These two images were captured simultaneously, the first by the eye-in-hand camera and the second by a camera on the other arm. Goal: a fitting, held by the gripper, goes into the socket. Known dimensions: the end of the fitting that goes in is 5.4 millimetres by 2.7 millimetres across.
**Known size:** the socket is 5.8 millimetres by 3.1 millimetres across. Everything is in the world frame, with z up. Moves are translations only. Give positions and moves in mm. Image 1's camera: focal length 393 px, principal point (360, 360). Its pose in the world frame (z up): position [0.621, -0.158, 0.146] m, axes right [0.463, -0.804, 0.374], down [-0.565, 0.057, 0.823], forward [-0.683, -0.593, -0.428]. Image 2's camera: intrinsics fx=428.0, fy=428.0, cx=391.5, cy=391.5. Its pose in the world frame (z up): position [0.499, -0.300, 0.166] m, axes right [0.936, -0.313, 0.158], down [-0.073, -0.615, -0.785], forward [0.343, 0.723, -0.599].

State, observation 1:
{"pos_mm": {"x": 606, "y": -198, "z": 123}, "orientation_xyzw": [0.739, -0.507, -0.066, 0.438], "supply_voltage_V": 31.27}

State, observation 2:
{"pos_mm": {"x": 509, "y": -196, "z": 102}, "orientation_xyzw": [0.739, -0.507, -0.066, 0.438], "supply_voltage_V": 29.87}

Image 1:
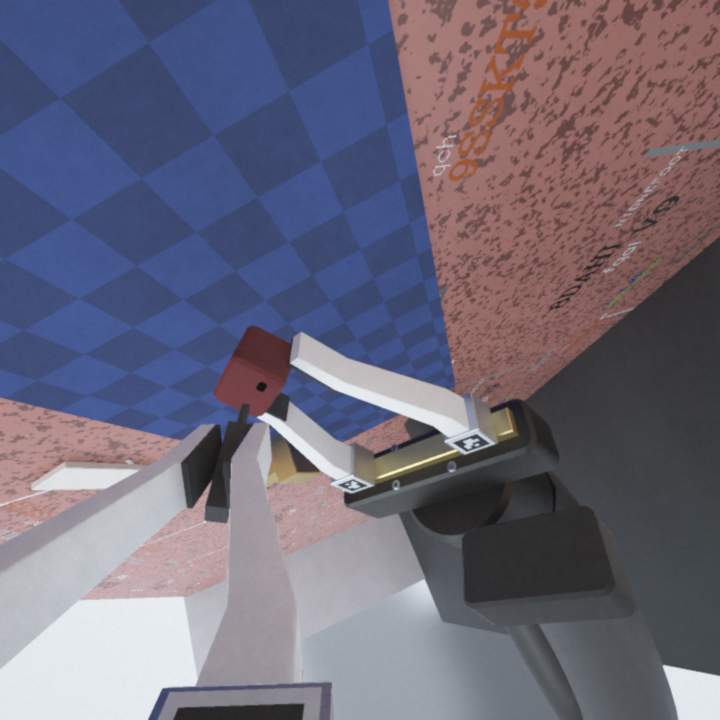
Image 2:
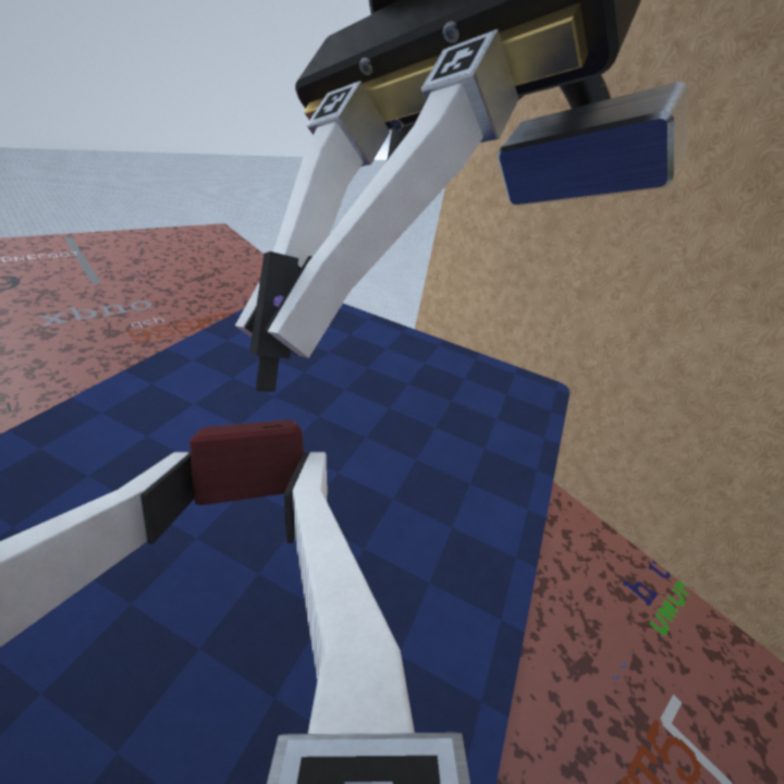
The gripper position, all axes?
{"x": 509, "y": -196, "z": 102}
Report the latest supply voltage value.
29.87 V
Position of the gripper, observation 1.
{"x": 606, "y": -198, "z": 123}
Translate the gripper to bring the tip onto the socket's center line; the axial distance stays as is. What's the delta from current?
{"x": 1, "y": -2, "z": 1}
